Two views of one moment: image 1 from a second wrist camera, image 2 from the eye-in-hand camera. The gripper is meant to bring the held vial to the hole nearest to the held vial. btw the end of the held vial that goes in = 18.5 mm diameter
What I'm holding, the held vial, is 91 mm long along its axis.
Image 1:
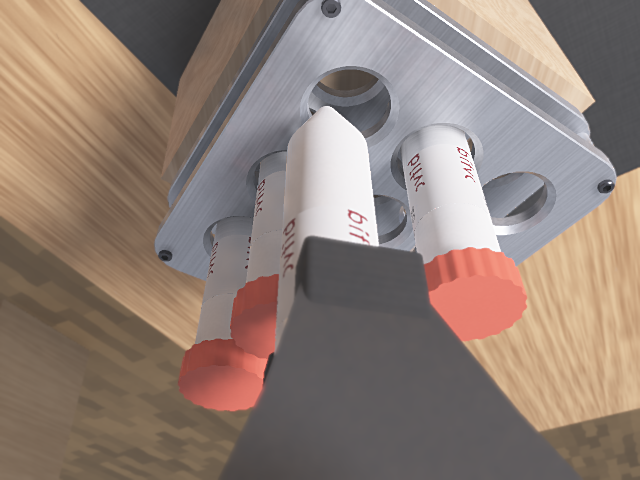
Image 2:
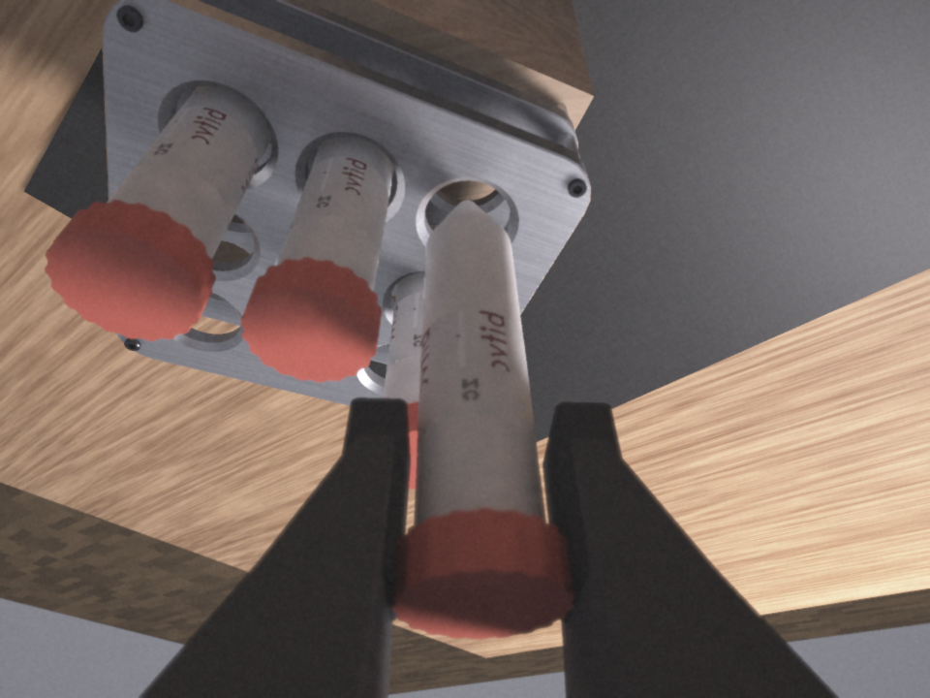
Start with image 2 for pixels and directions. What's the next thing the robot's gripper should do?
Shift the held vial 6.0 mm farther from the camera. Then slide it straight in.
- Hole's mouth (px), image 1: (349, 111)
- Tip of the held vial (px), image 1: (326, 114)
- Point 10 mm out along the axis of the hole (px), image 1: (350, 134)
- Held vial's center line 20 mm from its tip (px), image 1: (327, 162)
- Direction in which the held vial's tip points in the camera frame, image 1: [-0.01, -0.70, 0.71]
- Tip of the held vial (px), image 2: (466, 208)
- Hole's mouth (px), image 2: (467, 224)
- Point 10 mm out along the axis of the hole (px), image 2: (467, 248)
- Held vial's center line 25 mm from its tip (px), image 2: (469, 276)
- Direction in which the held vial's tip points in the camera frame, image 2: [-0.02, -0.72, 0.70]
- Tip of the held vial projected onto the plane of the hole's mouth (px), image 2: (466, 202)
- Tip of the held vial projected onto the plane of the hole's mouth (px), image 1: (326, 108)
